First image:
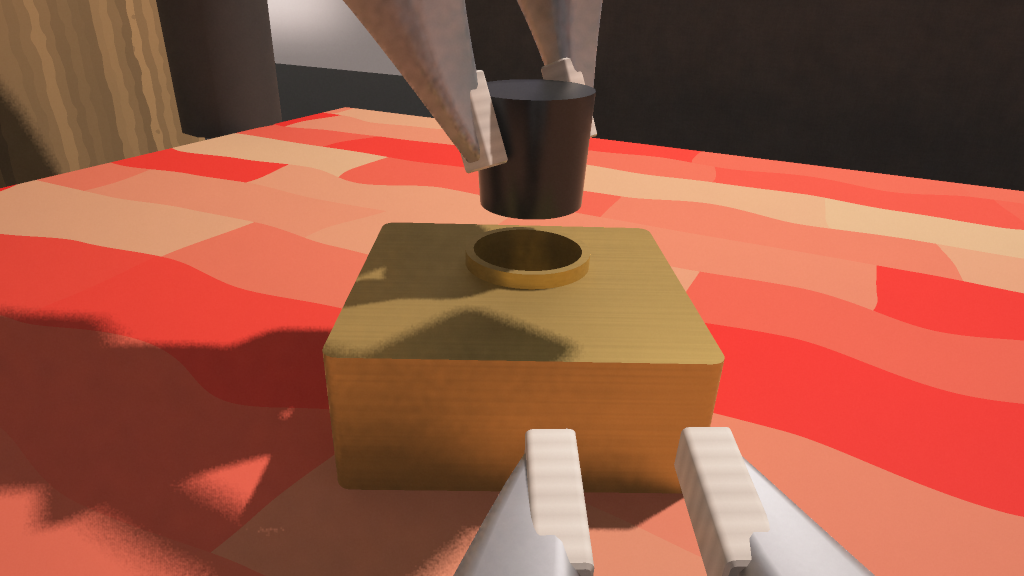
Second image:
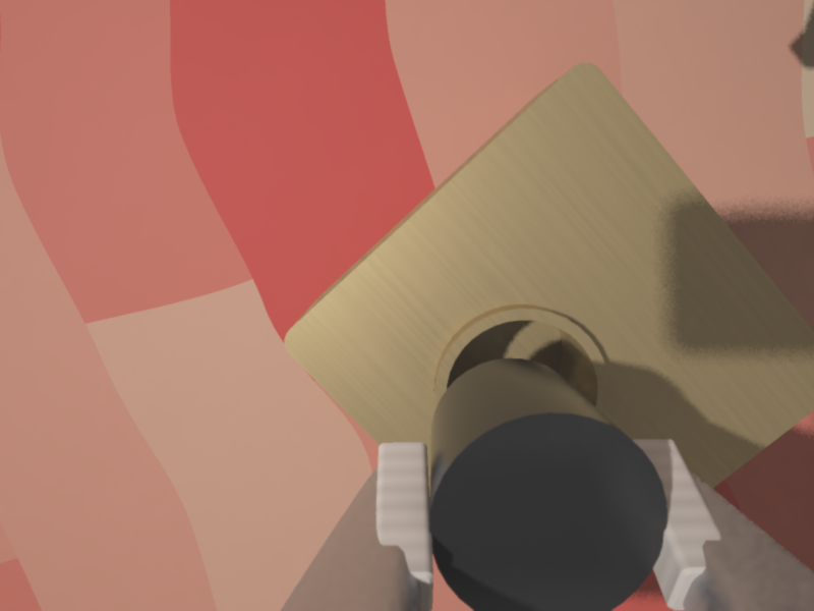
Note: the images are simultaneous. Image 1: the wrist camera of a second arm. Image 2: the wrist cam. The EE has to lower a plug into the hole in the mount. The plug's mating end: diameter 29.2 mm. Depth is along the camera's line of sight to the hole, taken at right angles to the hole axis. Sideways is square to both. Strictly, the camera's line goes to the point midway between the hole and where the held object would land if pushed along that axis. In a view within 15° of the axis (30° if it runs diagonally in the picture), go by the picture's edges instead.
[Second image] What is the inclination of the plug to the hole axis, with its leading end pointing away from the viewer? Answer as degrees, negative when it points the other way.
-1
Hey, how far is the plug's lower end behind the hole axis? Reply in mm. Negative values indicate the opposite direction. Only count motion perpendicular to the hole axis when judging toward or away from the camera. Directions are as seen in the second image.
1
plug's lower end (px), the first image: (530, 201)
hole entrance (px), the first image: (527, 248)
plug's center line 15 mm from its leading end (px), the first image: (532, 147)
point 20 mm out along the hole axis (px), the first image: (531, 177)
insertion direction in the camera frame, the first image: [-0.03, 0.90, 0.44]
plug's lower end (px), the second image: (508, 433)
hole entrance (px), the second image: (521, 393)
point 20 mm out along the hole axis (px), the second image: (542, 435)
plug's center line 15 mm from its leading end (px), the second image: (525, 472)
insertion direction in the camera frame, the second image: [0.01, -0.20, 0.98]
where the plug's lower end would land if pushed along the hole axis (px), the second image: (500, 409)
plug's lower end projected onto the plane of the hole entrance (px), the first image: (528, 241)
